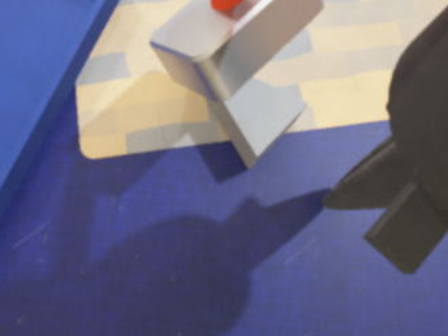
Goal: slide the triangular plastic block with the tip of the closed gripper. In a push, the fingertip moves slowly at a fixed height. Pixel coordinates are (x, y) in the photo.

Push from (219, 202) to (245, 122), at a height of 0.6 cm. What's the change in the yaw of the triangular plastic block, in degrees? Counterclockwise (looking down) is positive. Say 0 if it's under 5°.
31
